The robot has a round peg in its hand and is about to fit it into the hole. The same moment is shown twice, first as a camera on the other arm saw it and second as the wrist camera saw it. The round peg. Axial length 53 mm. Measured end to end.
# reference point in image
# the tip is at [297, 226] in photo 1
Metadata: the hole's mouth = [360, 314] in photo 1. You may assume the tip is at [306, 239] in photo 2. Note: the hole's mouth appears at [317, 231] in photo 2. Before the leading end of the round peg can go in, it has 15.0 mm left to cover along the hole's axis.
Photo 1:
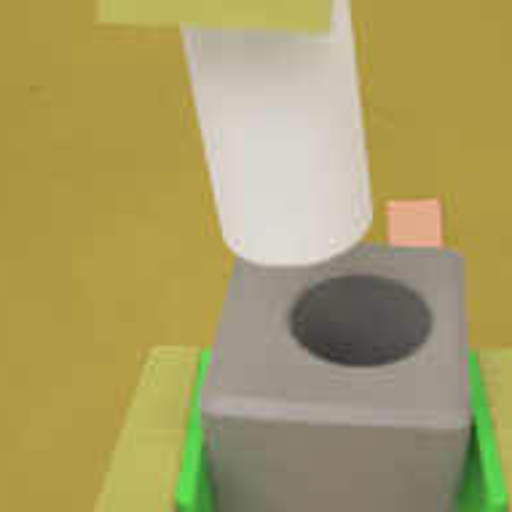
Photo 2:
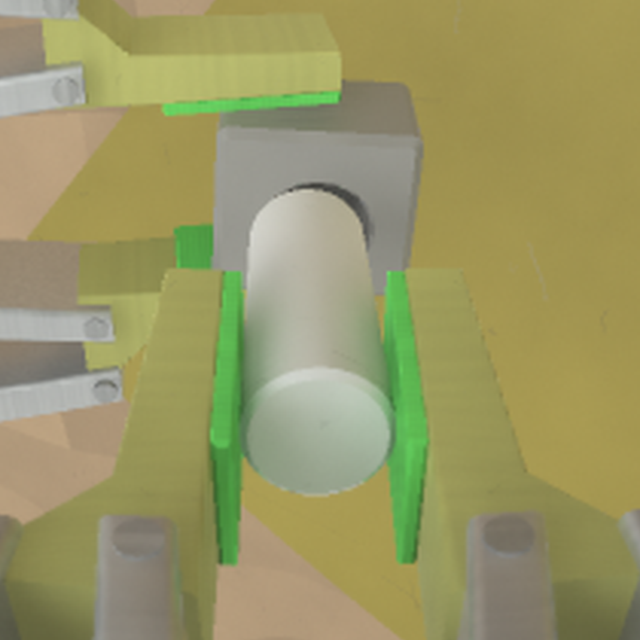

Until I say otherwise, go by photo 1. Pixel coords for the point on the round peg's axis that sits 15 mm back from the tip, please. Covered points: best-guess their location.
[279, 112]

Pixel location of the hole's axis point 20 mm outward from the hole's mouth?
[364, 181]

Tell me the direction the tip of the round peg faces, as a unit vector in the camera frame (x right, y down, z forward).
[0.10, 0.87, 0.48]

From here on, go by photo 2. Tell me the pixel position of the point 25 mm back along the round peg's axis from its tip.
[311, 316]

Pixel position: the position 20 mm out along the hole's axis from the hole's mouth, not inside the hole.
[320, 298]

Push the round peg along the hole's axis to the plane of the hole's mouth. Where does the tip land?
[305, 192]

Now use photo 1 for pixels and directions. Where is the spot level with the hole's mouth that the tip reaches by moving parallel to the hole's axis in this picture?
[299, 324]

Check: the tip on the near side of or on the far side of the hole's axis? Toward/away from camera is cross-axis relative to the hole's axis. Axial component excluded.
Near side

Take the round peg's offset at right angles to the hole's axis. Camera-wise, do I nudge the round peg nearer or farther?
farther

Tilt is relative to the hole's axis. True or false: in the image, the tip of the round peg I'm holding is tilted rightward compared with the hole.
True

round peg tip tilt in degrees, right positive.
7

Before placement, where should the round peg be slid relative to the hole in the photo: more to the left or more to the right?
It should be slid more to the right.

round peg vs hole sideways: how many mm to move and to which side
7.6 mm, right
